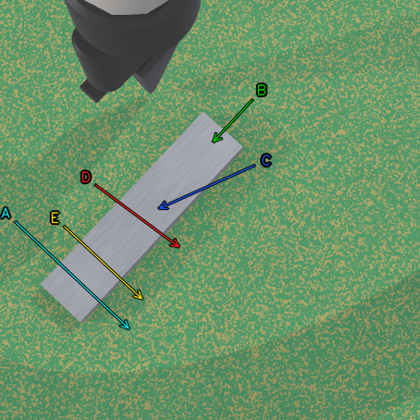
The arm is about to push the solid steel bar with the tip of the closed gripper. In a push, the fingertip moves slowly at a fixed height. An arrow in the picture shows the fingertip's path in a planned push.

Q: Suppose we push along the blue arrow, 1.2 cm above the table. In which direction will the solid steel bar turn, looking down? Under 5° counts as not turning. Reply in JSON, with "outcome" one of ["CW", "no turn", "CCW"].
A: {"outcome": "CCW"}
